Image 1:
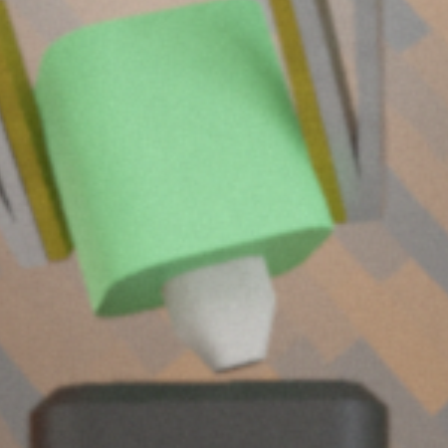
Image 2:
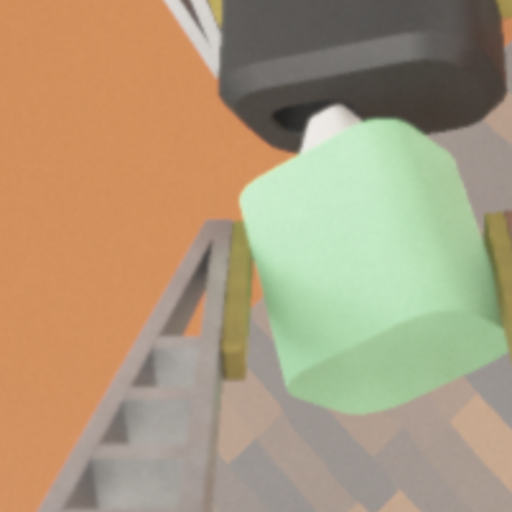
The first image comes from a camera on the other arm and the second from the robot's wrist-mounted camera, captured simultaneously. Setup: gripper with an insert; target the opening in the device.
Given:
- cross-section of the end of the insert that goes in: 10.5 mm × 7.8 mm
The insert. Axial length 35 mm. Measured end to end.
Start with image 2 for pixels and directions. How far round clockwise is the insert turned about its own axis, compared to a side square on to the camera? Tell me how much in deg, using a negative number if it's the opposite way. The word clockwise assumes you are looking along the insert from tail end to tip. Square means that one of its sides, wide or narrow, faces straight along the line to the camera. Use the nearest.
-24
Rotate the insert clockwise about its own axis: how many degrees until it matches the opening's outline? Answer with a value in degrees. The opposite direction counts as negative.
10
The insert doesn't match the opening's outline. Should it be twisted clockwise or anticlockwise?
clockwise
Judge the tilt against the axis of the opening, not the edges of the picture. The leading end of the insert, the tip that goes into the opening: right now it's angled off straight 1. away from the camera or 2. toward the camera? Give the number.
1
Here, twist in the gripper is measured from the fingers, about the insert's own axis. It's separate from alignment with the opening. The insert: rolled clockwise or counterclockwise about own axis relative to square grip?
Counterclockwise
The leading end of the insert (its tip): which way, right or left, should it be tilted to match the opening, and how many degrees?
Right, 14°
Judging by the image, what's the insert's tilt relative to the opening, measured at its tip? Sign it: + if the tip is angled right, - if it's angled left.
-14°
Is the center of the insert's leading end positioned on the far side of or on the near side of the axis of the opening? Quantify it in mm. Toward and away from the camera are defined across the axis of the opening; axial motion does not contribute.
Near side, 5 mm
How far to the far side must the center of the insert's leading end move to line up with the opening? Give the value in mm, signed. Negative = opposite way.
5
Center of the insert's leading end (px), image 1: (239, 366)
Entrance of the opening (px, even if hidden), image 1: (272, 393)
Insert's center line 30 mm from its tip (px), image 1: (156, 91)
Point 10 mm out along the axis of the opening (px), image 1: (269, 297)
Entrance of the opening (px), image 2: (315, 118)
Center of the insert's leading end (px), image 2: (329, 117)
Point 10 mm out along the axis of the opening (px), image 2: (314, 189)
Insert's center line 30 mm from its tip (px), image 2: (392, 330)
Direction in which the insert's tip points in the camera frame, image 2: [-0.25, -0.78, 0.58]
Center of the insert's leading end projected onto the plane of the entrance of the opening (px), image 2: (329, 101)
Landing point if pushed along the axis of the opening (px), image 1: (239, 389)
